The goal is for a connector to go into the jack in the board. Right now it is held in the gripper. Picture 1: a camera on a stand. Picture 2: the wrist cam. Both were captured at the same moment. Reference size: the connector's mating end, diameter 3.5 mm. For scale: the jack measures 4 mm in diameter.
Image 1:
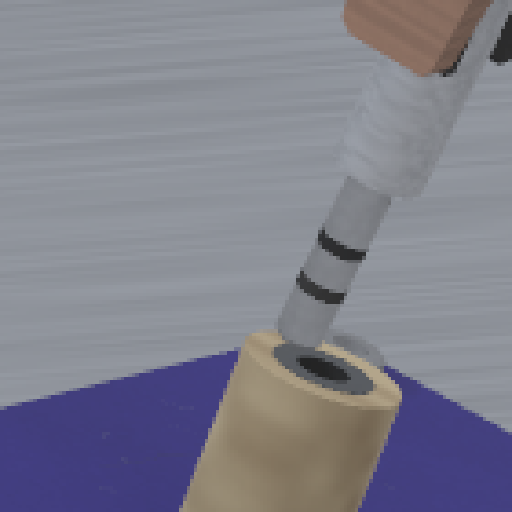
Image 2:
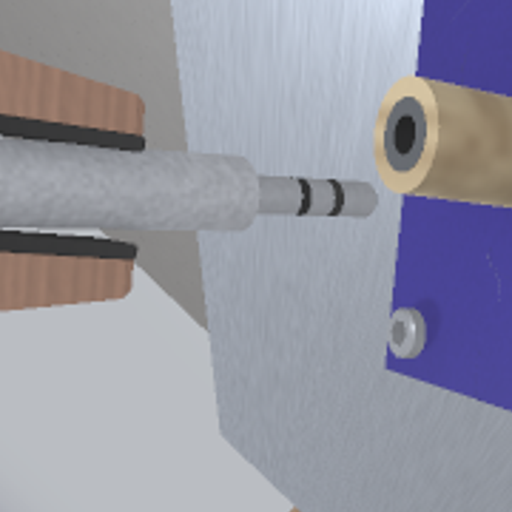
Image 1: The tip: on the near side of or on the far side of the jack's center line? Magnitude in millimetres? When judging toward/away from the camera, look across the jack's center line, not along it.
6.4 mm to the near side
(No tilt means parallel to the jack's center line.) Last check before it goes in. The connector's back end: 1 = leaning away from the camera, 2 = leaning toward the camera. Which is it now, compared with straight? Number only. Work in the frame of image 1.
2
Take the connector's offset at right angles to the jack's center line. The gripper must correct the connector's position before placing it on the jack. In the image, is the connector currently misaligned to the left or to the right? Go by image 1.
To the left
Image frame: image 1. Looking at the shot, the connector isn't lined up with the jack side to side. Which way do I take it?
Right
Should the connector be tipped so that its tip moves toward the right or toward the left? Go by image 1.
Its tip should move toward the right.
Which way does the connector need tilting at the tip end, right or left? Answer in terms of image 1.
Right
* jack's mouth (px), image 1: (323, 369)
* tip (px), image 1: (295, 340)
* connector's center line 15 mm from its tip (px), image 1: (383, 159)
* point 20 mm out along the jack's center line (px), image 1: (422, 113)
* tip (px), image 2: (369, 199)
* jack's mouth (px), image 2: (405, 134)
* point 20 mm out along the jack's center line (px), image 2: (206, 99)
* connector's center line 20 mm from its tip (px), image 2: (173, 190)
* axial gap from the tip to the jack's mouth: 3.4 mm
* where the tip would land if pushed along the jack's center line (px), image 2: (398, 203)
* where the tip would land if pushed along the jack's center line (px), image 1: (279, 383)
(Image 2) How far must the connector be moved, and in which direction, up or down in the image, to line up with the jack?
6.9 mm up
